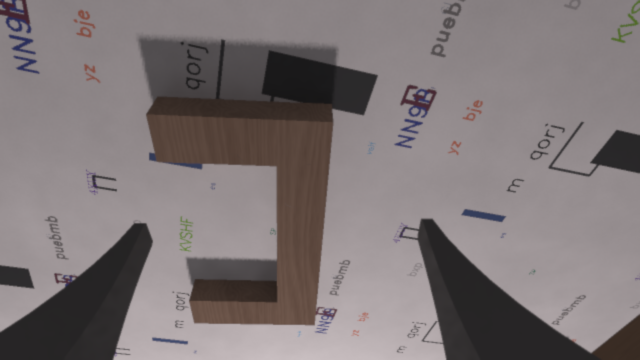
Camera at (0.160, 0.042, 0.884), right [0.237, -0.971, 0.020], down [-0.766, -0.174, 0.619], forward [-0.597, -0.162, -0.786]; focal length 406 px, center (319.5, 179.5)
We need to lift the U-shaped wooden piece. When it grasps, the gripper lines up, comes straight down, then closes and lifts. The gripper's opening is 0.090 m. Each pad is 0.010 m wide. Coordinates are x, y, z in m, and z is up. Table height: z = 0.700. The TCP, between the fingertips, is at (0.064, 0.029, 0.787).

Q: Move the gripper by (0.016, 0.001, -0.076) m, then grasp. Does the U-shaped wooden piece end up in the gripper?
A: No.

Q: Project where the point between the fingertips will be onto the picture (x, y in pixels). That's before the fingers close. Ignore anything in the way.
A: (298, 86)

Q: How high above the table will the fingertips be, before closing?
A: 0.011 m
